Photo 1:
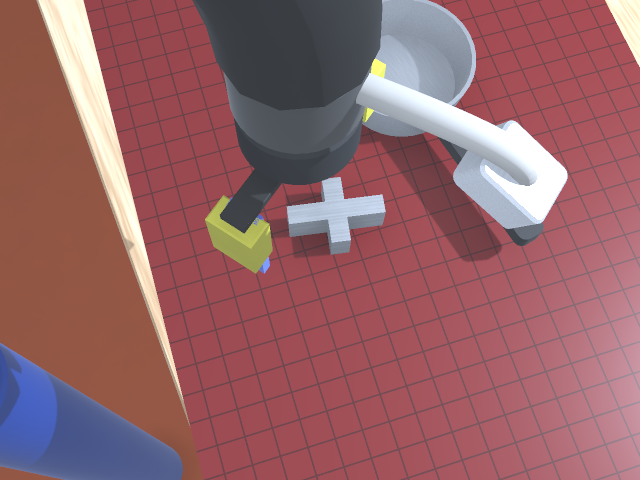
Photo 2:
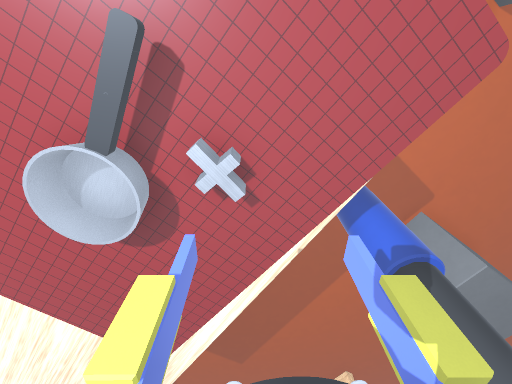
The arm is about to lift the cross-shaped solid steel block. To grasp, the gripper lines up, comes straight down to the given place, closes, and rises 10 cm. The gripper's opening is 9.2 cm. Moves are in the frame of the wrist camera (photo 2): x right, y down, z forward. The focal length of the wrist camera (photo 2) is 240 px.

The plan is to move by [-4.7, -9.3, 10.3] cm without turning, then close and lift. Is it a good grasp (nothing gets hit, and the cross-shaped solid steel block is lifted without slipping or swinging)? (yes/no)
no
